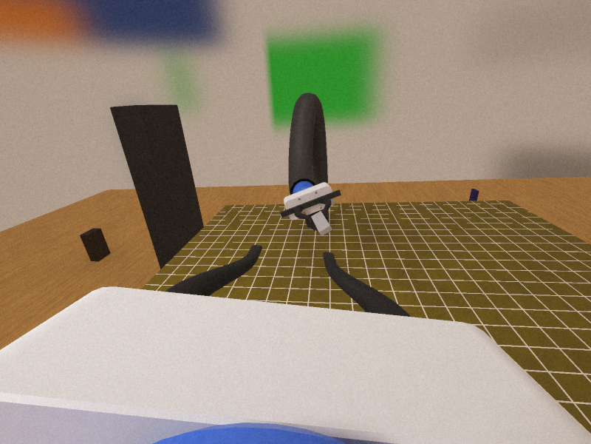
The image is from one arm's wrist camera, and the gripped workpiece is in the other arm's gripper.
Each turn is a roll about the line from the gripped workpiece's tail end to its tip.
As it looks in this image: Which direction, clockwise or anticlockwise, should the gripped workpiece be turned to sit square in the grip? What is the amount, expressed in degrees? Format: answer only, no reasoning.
10° clockwise

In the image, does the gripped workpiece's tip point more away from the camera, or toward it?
Toward

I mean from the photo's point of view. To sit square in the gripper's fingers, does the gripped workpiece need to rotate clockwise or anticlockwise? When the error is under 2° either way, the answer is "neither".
Clockwise

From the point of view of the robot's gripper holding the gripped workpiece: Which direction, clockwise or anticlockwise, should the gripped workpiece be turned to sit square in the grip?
Anticlockwise
